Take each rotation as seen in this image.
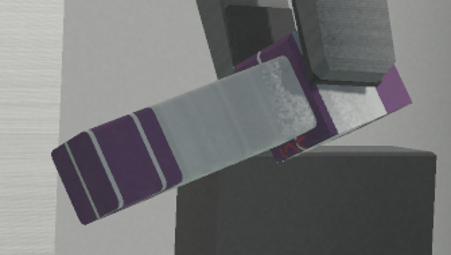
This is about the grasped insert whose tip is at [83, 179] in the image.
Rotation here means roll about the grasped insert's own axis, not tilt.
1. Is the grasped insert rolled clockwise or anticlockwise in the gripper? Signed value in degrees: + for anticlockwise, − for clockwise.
-11
